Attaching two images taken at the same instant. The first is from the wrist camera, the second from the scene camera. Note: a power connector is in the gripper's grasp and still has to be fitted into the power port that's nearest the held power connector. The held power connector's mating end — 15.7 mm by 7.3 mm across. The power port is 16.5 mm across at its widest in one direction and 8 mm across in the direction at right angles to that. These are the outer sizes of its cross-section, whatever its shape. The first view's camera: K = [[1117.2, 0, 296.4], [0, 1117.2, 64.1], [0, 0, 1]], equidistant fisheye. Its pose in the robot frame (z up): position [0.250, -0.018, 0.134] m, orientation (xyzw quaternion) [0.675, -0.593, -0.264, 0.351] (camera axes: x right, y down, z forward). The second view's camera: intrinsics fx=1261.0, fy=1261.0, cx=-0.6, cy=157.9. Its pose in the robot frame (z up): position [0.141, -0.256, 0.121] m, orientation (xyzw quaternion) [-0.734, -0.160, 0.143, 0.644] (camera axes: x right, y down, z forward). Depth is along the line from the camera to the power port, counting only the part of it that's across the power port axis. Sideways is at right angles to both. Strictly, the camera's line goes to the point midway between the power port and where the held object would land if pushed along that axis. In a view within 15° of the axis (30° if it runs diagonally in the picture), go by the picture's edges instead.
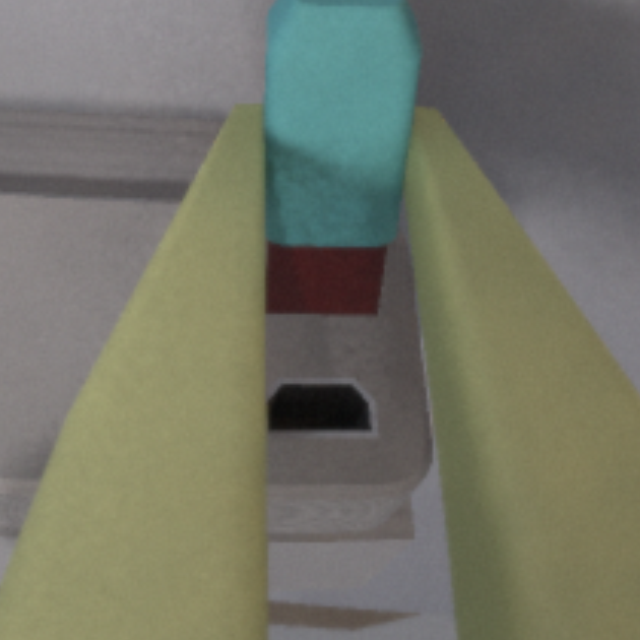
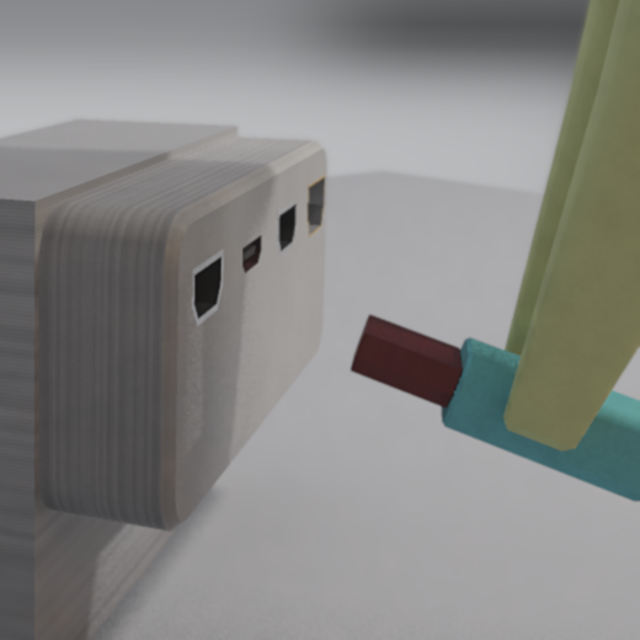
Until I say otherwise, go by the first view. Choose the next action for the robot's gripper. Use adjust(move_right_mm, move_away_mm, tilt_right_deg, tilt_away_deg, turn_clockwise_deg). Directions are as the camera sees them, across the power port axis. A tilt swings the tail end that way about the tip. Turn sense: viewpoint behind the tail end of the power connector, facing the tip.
adjust(6.8, -5.1, 13, -13, -4)

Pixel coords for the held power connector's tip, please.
(320, 297)

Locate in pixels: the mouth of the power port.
(318, 408)

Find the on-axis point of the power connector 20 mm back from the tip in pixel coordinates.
(329, 191)

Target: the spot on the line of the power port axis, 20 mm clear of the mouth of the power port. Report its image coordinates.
(344, 359)

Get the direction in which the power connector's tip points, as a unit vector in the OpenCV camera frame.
[-0.05, 0.82, 0.56]

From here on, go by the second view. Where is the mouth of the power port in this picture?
(207, 288)

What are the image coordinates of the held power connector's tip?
(359, 343)

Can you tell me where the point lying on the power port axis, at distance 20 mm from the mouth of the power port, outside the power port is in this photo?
(327, 300)

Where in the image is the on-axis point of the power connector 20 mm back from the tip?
(481, 389)

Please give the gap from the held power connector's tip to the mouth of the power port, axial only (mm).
24.6

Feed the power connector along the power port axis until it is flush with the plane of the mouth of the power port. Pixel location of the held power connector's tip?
(213, 326)

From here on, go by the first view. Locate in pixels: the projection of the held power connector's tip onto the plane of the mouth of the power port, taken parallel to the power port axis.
(292, 364)

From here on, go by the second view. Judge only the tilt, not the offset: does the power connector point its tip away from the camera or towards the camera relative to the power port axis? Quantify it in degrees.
9.9° towards
